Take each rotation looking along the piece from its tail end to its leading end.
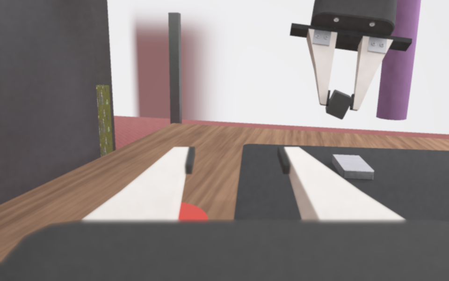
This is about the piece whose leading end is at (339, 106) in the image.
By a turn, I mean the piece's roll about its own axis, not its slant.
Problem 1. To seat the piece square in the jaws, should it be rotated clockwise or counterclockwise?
clockwise
